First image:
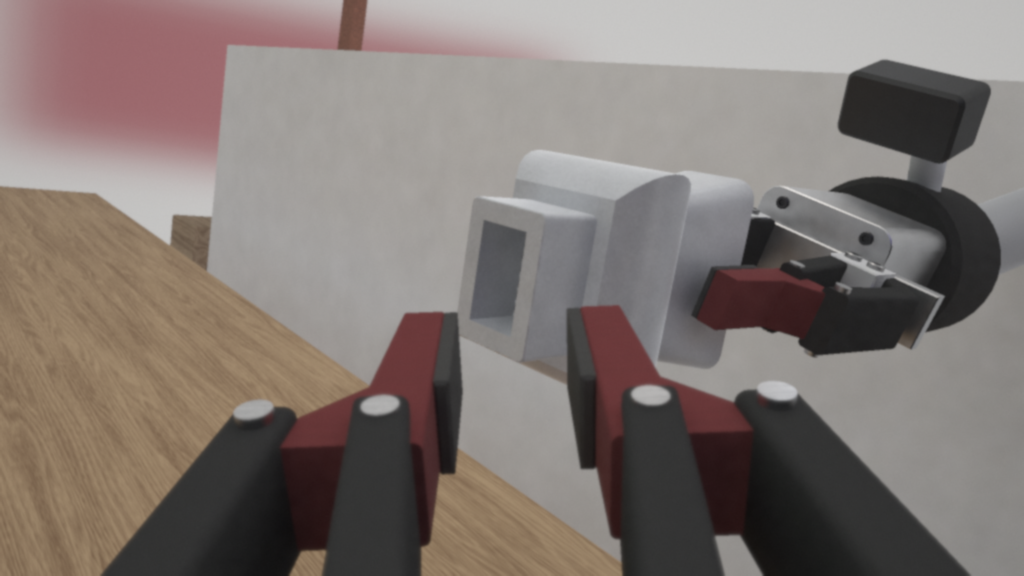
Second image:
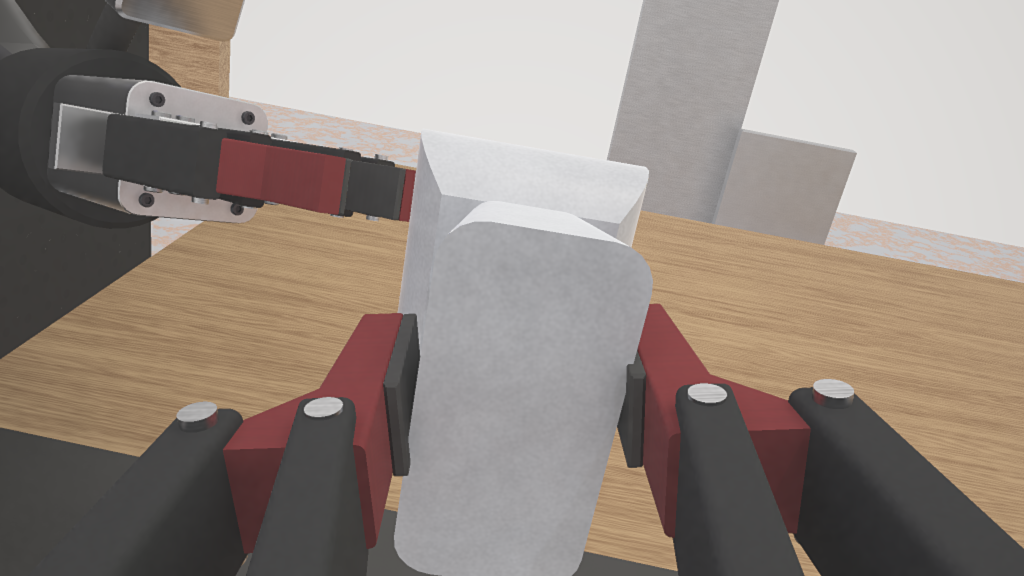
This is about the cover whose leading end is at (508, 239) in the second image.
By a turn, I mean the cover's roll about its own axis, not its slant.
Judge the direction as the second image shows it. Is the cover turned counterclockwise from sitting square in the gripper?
No

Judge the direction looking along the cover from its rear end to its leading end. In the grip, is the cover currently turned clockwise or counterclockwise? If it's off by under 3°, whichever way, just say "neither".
Clockwise

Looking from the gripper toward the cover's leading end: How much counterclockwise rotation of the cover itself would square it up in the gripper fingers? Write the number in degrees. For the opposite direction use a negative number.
+12
